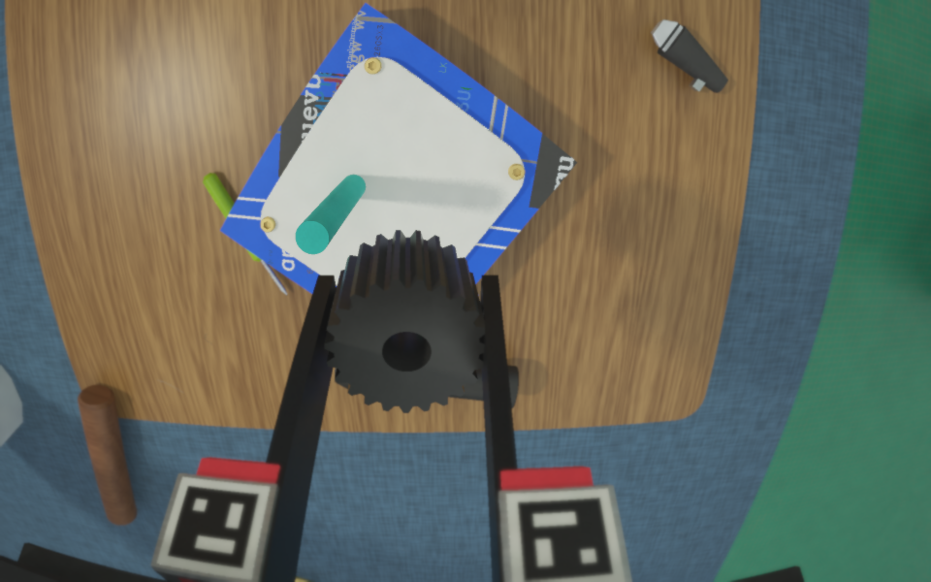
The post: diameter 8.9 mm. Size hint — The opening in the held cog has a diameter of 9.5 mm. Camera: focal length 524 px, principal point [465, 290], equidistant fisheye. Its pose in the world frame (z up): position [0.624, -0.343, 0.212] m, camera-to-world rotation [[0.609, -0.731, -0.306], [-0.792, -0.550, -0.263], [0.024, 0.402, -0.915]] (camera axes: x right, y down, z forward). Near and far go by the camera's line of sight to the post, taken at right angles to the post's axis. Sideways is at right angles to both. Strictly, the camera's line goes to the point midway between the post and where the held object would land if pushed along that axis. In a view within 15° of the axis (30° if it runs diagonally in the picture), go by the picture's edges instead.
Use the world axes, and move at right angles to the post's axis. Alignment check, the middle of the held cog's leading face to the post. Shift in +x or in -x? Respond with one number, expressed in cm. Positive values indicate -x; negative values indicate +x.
0.72

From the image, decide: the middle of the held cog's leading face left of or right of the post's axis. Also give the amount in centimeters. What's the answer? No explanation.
right, 2.63 cm

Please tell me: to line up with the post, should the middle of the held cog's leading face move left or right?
left

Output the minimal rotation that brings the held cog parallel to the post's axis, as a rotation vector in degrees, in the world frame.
[-7, 2, 0]

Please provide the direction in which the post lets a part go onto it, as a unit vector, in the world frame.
[0.00, 0.00, -1.00]

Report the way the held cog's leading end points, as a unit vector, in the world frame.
[0.03, 0.12, -0.99]

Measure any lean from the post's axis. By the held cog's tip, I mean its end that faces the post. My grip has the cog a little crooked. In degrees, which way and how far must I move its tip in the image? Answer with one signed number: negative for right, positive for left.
-6°

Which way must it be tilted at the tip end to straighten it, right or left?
right

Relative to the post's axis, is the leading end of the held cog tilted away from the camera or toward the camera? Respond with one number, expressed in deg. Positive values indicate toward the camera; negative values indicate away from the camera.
3
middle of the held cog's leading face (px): [406, 293]
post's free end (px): [311, 237]
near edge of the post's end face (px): [318, 222]
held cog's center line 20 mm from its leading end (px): [406, 344]
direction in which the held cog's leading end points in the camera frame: [-0.10, -0.49, 0.87]
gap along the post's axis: 1.29 cm
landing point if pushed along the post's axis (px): [410, 273]
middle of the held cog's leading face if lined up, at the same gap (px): [298, 255]
